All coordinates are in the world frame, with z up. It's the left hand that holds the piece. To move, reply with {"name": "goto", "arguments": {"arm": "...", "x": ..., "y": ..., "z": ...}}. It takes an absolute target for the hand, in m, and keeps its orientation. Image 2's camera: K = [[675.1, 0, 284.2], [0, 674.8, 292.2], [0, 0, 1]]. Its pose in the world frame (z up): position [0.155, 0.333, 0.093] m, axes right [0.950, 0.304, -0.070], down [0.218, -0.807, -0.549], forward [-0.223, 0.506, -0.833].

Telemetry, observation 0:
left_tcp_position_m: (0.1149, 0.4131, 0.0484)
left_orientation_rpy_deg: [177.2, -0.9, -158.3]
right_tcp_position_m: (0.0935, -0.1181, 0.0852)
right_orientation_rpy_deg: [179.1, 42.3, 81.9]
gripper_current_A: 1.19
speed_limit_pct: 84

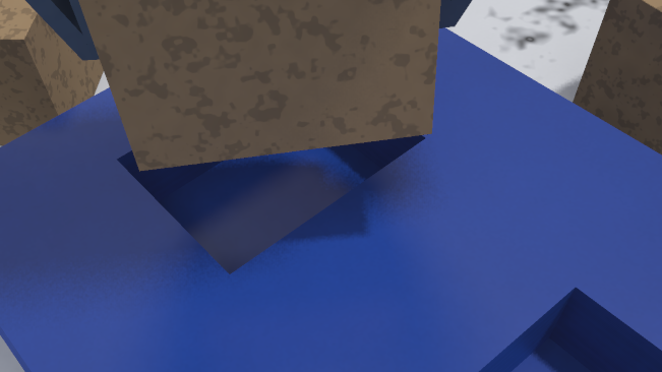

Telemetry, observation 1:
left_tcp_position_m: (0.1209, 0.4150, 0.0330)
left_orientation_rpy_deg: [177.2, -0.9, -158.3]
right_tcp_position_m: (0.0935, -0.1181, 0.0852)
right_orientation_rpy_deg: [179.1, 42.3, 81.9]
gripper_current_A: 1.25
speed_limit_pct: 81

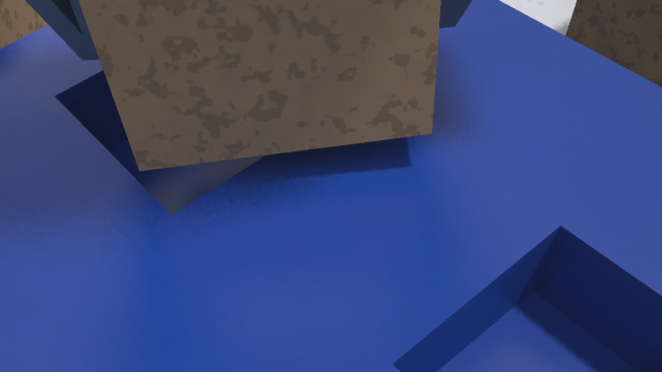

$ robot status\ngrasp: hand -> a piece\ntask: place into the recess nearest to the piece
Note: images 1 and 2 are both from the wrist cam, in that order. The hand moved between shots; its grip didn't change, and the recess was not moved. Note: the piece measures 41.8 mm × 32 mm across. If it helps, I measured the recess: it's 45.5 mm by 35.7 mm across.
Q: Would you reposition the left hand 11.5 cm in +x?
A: {"name": "goto", "arguments": {"arm": "left", "x": 0.2359, "y": 0.4150, "z": 0.0330}}

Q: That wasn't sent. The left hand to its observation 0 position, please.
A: {"name": "goto", "arguments": {"arm": "left", "x": 0.1149, "y": 0.4131, "z": 0.0484}}
